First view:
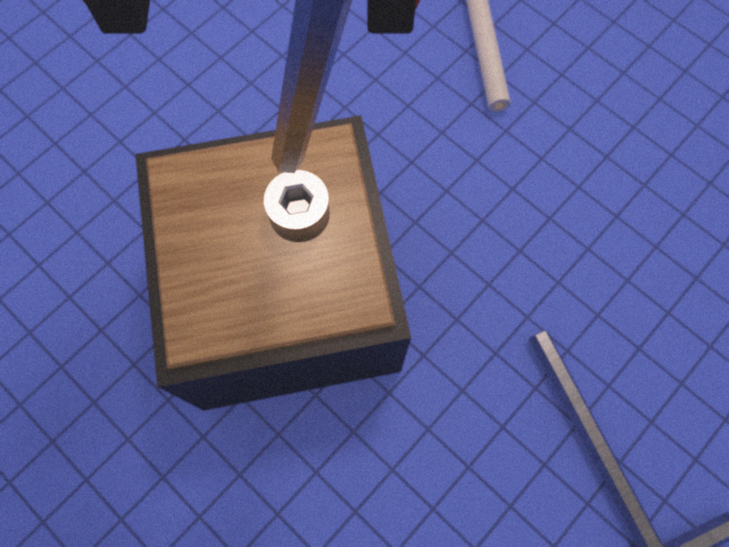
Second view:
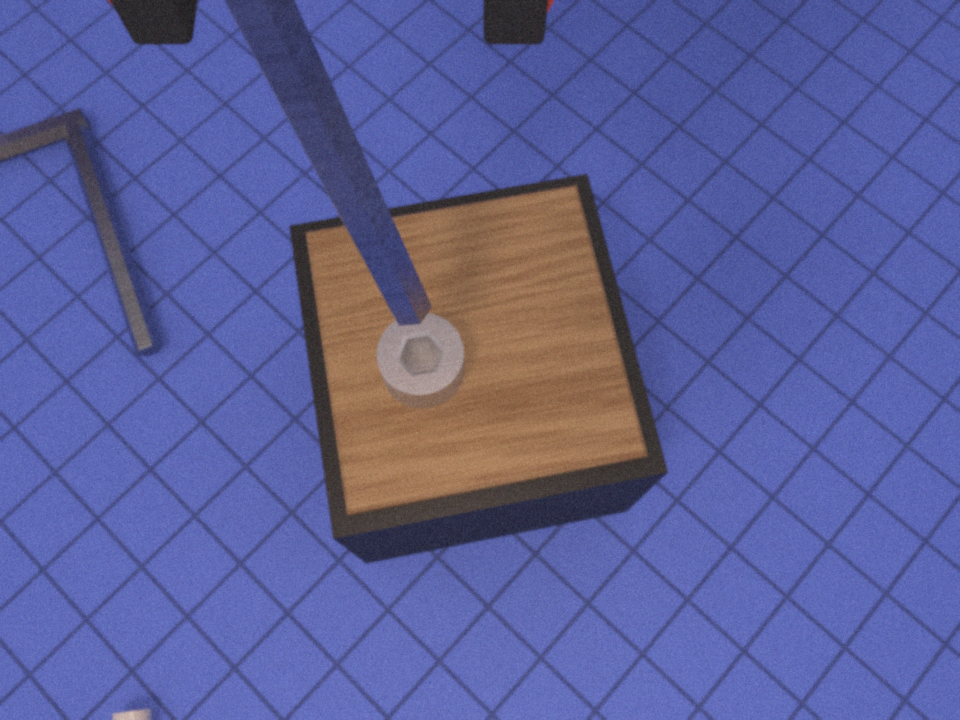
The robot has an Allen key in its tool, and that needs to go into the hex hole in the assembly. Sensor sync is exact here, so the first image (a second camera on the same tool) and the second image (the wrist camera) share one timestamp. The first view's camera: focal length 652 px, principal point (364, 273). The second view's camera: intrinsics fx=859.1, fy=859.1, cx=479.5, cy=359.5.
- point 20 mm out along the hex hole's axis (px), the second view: (412, 315)
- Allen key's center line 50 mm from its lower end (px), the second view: (304, 92)
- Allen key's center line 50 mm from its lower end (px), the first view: (310, 60)

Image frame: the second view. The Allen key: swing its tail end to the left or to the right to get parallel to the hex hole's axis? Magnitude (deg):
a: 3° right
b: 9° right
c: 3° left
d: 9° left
b

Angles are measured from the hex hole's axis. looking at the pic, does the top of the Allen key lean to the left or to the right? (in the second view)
left
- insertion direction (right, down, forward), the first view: [0.00, 0.32, 0.95]
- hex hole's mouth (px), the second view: (420, 353)
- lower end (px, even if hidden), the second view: (411, 309)

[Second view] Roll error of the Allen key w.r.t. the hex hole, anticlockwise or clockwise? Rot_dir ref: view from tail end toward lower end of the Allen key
clockwise

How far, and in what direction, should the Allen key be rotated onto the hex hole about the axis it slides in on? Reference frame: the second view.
11 degrees counterclockwise
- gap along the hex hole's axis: 21.7 mm
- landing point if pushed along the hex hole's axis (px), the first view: (296, 199)
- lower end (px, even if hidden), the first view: (287, 160)
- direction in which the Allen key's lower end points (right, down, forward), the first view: [-0.19, 0.15, 0.97]

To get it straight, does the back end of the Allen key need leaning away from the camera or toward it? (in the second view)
Toward the camera

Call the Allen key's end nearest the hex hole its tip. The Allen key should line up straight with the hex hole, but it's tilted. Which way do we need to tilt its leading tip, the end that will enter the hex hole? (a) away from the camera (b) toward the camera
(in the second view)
a
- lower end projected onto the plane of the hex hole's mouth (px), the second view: (419, 351)
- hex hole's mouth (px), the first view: (296, 199)
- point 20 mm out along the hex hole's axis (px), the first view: (287, 162)
